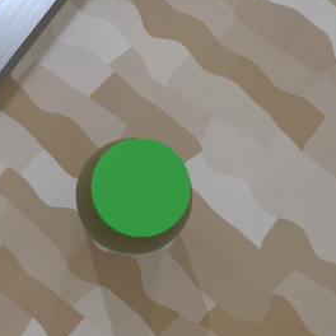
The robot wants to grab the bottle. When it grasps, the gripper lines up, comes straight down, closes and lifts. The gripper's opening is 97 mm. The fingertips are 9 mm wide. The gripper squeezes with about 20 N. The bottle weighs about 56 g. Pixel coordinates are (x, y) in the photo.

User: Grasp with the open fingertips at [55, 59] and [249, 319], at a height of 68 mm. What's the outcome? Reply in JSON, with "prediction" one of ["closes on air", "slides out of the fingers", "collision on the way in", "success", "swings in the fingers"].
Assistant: {"prediction": "success"}
